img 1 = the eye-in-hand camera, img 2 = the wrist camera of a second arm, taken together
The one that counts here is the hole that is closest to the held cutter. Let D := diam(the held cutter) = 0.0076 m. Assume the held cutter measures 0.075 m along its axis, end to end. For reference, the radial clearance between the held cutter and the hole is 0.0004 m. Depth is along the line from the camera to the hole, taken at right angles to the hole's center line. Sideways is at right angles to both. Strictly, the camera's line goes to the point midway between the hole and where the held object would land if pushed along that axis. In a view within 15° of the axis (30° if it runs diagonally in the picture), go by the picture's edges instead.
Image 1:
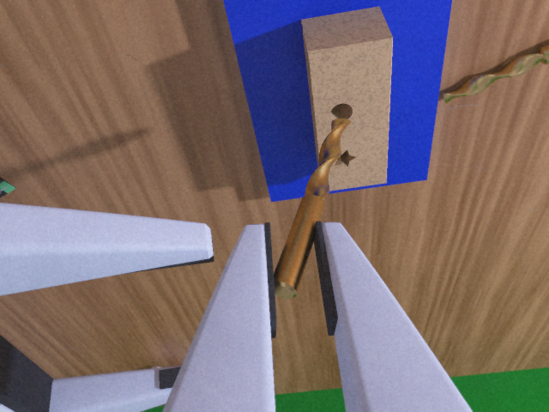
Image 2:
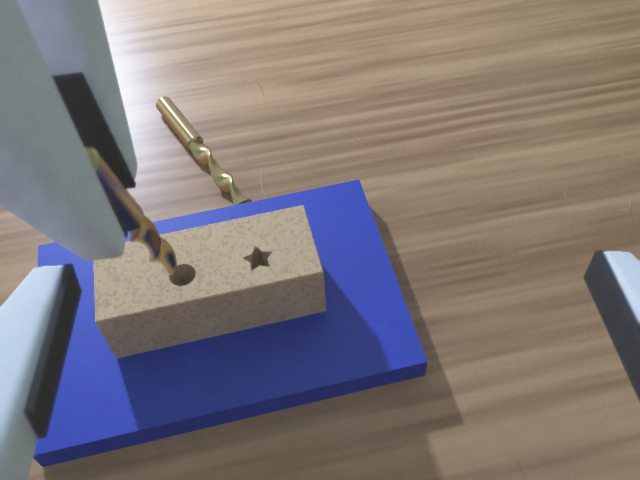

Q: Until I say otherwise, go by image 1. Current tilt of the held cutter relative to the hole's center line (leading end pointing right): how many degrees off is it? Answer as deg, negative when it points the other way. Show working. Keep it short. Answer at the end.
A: Leading end at (341, 122)
50 mm back along its center line: (306, 221)
If it were straight, that would be at (366, 228)
The difference has a component of 56.1 px left
At about 3.38 px/mm, that's 56.1 / 3.38 = 16.6 mm
Its back end leans asin(16.6 / 50) = 19° that way, so its leading end points right
=> 19
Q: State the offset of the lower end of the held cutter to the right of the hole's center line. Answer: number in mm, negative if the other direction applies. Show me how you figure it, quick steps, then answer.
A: Leading end at (341, 122), hole at (341, 112)
Gap along the axis ≈ 8.5 mm
Pushed straight in, it lands at (337, 108)
Its miss has a component of 2.5 px left
Scale that way ≈ 2.67 px/mm
Offset = 2.5 / 2.67 = 0.9 mm
=> -0.9
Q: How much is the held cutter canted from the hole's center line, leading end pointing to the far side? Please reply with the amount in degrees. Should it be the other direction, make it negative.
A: 6
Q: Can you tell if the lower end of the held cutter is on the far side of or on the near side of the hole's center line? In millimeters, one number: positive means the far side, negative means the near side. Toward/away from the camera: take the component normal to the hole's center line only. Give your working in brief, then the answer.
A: Image 1: leading end at (341, 122), hole at (341, 112)
Image 2: leading end at (169, 263), hole at (182, 274)
Let g be the gap along the axis, d the offset away from image 1's camera, and s the offset to the right in image 1
s ≈ -1.0 mm
In image 1 it looks 3.3 mm out along the axis: 0.62 g + 0.78 d = 3.3
In image 2 it looks -2.6 mm across the axis (right is positive): 1.0 d + 0.02 s = -2.6
Solving: g = 8.6 mm, d = -2.6 mm
=> -2.6
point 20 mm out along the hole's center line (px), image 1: (350, 147)
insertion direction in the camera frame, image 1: [-0.06, -0.75, 0.66]
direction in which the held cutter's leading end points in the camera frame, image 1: [0.29, -0.72, 0.63]
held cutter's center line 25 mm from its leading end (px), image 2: (147, 238)
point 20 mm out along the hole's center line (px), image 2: (168, 235)
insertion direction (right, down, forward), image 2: [0.05, 0.62, 0.79]
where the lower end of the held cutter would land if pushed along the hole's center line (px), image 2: (175, 279)
